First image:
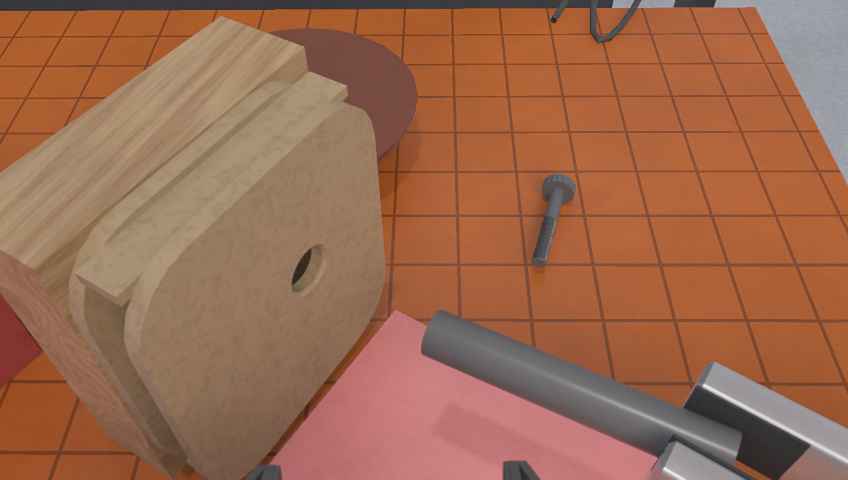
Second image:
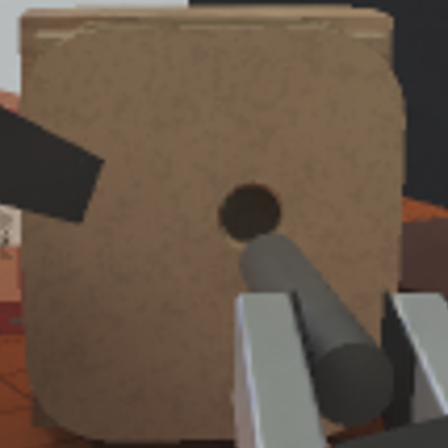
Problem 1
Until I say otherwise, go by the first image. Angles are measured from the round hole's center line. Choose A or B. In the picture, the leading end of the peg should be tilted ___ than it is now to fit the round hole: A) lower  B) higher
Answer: B

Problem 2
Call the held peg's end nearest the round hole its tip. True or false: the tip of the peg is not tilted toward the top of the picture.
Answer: True
